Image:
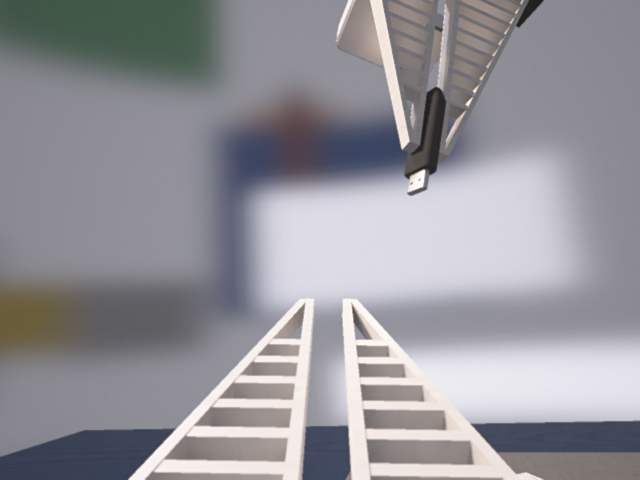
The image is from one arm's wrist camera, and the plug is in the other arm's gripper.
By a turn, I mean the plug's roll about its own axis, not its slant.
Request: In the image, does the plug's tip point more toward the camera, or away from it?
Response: toward
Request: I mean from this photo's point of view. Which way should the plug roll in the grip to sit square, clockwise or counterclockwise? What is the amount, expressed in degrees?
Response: counterclockwise, 17°
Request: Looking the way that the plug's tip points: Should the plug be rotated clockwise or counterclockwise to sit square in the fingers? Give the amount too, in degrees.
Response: clockwise, 17°
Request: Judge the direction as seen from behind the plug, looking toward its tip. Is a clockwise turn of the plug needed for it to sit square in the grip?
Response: yes
